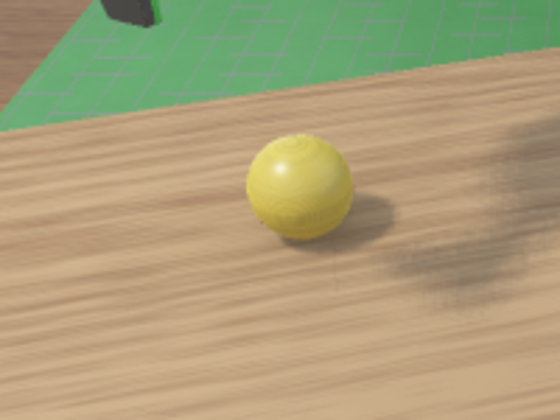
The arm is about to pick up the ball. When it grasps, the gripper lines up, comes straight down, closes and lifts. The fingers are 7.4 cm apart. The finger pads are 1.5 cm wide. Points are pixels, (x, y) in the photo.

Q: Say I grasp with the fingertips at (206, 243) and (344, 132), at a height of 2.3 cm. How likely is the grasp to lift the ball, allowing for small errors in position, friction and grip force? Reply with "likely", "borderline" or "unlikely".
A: borderline
